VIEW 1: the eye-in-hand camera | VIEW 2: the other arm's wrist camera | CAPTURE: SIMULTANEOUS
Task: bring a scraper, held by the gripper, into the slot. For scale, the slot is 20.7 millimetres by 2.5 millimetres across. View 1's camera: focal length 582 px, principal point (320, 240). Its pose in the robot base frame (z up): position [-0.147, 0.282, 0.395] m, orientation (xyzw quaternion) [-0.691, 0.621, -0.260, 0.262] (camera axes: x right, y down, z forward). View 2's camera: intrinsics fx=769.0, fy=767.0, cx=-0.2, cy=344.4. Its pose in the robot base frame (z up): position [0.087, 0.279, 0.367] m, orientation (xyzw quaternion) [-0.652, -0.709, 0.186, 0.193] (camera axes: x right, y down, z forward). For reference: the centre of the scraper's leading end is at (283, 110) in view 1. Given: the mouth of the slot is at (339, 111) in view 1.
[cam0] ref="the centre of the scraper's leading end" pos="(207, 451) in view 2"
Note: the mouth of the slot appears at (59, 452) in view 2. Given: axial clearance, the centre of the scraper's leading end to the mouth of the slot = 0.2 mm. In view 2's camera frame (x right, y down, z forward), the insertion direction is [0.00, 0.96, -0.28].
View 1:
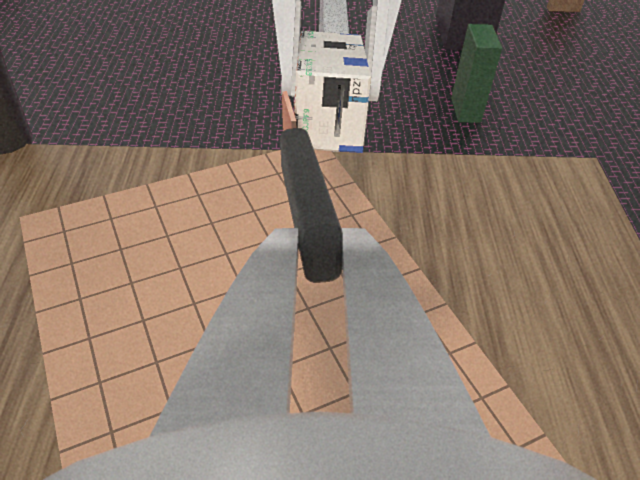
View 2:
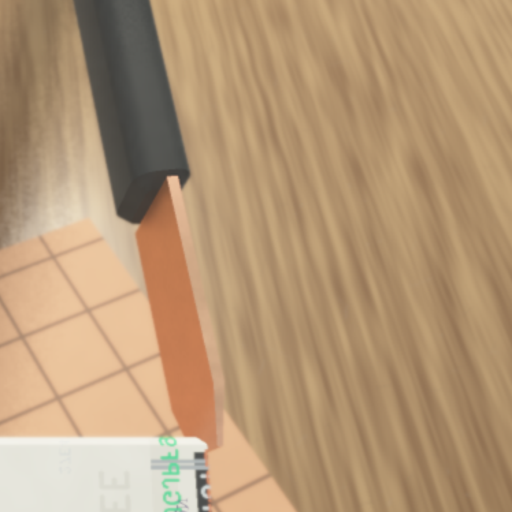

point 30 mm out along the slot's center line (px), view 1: (341, 141)
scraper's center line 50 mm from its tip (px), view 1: (298, 163)
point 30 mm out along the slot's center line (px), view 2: (55, 257)
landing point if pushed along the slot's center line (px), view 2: (207, 453)
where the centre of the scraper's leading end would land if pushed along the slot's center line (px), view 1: (283, 110)
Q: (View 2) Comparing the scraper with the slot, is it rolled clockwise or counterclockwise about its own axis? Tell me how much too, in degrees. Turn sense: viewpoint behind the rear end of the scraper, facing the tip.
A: counterclockwise, 3.9°
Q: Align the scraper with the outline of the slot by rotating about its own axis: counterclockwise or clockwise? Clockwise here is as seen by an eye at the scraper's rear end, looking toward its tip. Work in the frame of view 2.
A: clockwise
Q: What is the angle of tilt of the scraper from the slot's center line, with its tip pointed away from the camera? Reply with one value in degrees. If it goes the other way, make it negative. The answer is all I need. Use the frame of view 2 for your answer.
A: 2.1
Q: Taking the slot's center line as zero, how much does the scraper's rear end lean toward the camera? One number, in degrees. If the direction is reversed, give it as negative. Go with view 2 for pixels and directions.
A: 2.1
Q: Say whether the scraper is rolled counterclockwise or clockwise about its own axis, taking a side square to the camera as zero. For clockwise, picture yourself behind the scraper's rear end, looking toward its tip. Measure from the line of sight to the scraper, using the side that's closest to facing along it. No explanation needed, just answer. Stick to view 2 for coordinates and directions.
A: counterclockwise
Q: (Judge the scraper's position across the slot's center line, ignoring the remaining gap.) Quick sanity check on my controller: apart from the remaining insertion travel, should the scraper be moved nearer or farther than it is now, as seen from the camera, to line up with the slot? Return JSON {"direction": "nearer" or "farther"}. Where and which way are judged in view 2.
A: {"direction": "nearer"}
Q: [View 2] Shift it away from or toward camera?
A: Toward
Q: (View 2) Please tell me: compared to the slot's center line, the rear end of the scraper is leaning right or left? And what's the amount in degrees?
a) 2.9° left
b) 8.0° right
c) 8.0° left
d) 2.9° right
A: c
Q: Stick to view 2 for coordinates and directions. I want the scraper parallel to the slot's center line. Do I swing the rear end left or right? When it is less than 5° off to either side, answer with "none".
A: right
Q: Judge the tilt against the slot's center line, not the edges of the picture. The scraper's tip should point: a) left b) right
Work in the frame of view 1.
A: b
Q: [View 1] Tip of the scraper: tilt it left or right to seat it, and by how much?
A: Right by 8.3°
